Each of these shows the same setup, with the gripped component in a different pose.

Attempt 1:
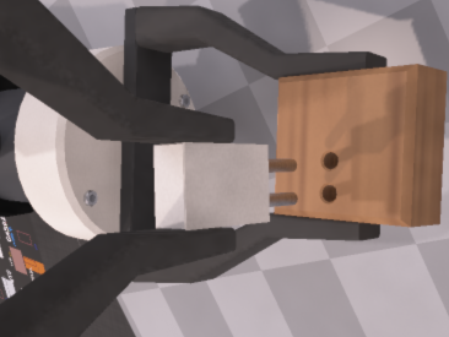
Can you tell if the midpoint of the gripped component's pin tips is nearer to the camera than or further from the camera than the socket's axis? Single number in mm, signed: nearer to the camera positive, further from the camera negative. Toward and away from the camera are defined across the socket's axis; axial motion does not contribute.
-5
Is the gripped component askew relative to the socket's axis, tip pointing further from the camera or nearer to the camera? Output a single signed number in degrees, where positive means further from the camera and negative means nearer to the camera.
1
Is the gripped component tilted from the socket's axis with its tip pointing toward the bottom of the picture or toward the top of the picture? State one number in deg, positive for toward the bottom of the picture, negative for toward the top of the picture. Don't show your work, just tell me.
-1
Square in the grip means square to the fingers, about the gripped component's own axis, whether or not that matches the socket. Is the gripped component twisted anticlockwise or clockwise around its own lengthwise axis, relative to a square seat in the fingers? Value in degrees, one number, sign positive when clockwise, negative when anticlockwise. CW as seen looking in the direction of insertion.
0
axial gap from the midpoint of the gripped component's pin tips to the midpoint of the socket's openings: 8 mm

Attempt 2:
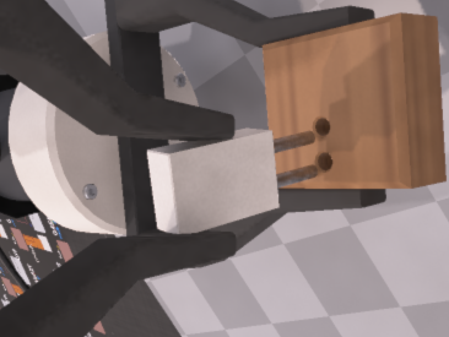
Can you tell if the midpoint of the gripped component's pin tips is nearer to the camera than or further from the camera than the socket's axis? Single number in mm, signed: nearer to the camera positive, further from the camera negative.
-2
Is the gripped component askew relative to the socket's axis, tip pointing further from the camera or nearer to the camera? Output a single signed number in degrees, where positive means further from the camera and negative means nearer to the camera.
-9
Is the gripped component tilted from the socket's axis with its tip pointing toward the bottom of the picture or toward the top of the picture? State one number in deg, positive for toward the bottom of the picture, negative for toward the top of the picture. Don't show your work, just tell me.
-6
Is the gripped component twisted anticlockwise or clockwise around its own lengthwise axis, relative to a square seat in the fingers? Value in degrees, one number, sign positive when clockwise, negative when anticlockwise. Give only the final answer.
8
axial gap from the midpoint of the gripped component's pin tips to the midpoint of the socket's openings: 2 mm

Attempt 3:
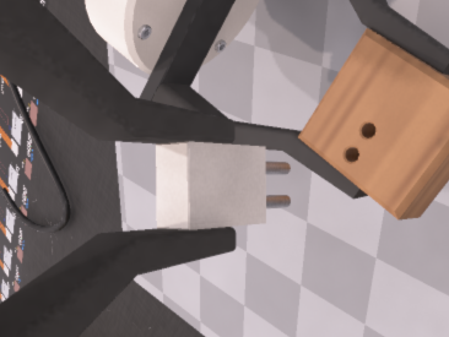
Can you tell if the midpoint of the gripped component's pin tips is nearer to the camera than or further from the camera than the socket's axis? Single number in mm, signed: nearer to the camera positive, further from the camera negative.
-4
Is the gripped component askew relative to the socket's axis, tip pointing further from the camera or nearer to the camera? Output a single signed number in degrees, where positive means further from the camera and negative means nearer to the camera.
0
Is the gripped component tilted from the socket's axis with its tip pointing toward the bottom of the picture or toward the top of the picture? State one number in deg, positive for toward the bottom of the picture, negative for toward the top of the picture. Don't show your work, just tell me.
0
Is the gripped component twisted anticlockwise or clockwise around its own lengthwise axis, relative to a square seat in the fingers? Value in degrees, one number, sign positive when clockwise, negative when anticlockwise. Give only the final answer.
0
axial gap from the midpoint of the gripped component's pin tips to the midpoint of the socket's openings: 30 mm

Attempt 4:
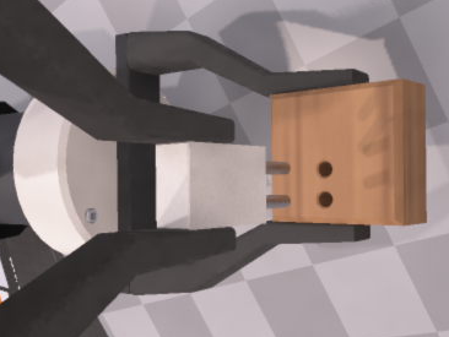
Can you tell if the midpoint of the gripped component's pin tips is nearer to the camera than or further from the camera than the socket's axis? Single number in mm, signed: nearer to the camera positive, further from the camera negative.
0
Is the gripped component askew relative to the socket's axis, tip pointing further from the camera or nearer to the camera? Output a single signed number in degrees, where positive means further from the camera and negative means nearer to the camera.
0
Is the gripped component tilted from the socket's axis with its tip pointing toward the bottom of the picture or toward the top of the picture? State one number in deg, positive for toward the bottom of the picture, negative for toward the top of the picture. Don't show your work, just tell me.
0
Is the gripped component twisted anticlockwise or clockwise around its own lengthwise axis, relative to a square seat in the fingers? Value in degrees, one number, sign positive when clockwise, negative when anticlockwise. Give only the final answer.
0
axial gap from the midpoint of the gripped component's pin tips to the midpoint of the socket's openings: 19 mm

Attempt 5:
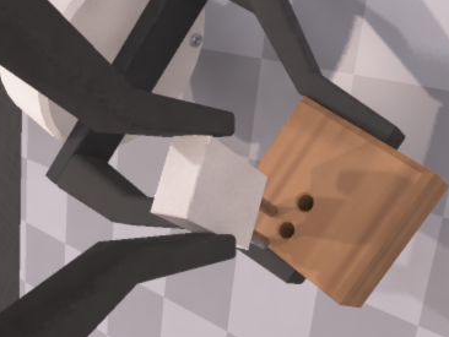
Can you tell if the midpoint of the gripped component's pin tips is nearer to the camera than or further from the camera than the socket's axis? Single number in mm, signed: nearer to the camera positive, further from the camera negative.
-5
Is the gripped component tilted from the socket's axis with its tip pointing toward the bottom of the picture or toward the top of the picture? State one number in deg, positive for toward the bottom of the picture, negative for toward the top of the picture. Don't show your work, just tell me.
6
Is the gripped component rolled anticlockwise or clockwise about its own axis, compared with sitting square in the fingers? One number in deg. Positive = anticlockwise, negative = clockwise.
-8
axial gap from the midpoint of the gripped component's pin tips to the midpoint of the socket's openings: 1 mm

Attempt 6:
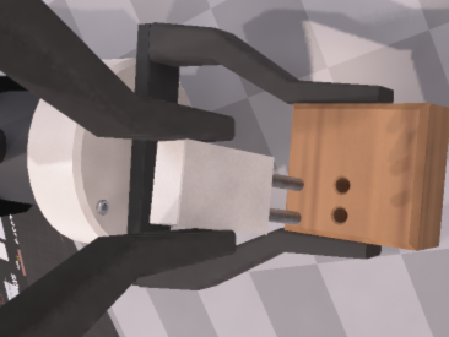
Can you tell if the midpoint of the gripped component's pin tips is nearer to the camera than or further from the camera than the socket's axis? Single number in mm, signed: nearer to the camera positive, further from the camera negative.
0
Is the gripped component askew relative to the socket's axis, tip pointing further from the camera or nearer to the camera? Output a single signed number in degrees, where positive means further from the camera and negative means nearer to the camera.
-7
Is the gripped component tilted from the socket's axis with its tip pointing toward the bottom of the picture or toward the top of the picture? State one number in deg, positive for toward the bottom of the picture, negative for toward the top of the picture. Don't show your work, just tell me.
7
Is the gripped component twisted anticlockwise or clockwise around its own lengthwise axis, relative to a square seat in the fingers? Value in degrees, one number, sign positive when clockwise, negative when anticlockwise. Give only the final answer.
1
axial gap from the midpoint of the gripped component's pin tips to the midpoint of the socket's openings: 22 mm

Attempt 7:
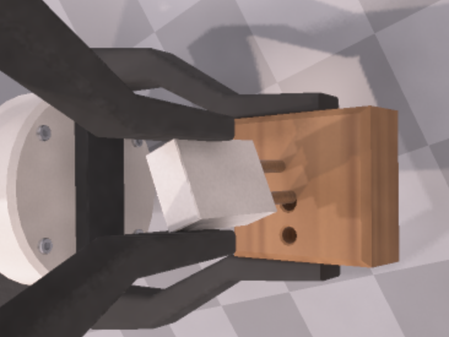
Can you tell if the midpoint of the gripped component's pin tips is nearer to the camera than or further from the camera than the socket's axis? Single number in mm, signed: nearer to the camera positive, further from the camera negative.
0
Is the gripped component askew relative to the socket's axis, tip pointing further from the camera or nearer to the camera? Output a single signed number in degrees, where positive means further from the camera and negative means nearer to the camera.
0
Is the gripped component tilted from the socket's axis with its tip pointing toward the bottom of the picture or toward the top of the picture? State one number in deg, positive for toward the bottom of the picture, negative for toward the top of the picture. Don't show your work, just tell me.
-1
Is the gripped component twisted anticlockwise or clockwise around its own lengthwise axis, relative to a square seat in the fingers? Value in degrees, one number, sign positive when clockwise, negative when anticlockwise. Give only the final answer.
-21
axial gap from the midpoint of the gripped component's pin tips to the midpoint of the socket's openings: 0 mm

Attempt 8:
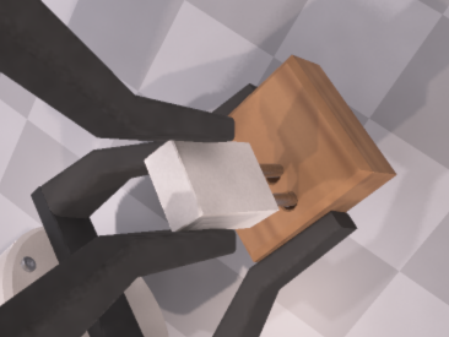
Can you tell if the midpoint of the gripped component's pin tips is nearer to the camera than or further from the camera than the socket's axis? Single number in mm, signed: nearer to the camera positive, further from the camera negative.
2
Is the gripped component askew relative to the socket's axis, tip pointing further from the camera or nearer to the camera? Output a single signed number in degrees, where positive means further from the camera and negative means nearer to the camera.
-3
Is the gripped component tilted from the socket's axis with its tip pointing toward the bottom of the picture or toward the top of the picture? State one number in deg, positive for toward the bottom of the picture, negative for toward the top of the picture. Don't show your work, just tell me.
-2
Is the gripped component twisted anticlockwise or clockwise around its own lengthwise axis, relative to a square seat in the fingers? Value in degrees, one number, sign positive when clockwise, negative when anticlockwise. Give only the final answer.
-28
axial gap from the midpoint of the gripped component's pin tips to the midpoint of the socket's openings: 0 mm
